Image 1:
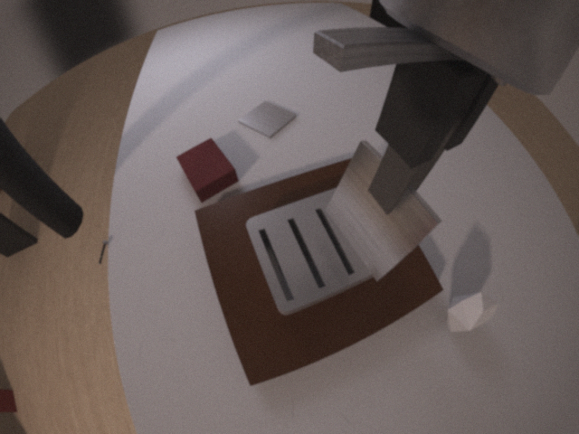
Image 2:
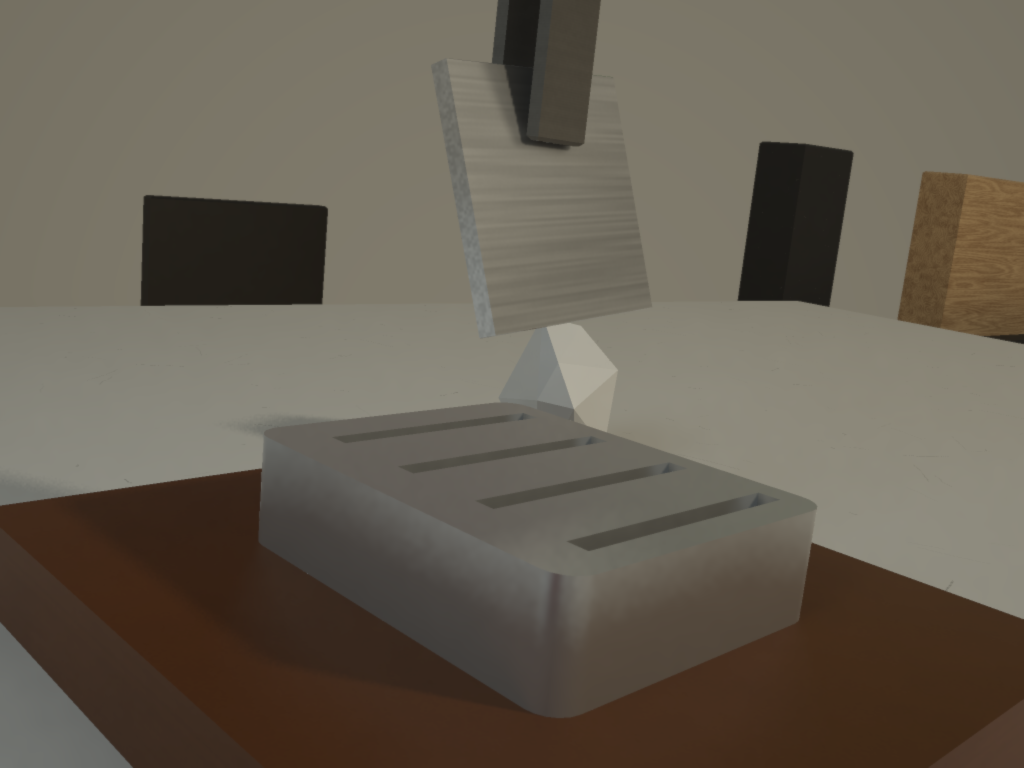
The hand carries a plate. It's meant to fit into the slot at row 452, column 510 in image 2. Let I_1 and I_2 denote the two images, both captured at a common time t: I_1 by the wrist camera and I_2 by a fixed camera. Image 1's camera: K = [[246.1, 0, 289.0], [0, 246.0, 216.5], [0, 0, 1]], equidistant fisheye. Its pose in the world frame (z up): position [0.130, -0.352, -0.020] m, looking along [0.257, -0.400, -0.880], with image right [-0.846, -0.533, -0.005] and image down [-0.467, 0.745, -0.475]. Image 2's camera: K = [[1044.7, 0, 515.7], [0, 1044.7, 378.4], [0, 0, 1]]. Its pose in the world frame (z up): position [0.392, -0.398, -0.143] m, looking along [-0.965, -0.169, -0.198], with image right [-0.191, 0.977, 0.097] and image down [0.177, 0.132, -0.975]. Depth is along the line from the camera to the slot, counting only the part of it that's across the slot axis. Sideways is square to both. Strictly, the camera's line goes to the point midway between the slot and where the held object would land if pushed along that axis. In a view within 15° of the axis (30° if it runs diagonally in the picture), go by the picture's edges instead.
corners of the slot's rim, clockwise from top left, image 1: (314, 209), (320, 207), (355, 272), (348, 275)

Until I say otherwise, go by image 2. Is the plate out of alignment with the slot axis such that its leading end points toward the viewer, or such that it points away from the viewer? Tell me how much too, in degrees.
toward, 8.3°

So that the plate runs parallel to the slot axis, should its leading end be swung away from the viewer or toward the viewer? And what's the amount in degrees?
away, 8.3°

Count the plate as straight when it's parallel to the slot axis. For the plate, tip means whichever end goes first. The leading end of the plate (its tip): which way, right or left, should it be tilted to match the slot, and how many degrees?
Left, 15.9°

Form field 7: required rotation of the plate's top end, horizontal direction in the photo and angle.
Right, 15.9°
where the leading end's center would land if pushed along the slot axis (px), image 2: (559, 444)
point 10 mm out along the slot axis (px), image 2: (514, 414)
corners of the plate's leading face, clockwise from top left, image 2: (479, 338), (637, 310), (652, 307), (495, 336)

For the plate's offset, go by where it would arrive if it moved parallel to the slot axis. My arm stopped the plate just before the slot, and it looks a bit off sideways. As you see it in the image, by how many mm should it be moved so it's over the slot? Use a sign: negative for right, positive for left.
+12.3 mm

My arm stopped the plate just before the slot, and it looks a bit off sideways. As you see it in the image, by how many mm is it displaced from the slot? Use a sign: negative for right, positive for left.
-12.3 mm
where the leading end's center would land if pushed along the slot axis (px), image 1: (343, 257)
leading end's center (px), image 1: (352, 242)
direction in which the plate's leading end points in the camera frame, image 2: [0.17, 0.98, 0.05]

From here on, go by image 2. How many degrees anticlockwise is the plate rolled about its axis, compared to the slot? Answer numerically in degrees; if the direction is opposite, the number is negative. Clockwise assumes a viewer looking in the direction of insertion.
5.7
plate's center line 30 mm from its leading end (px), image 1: (372, 216)

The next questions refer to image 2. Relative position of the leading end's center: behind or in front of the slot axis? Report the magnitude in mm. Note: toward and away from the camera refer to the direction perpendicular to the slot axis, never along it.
behind, 13.0 mm

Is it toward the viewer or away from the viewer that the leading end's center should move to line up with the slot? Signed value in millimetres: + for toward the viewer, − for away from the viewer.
13.0
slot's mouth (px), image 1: (334, 239)
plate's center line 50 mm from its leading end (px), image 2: (539, 128)
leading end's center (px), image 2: (573, 322)
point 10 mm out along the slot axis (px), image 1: (336, 235)
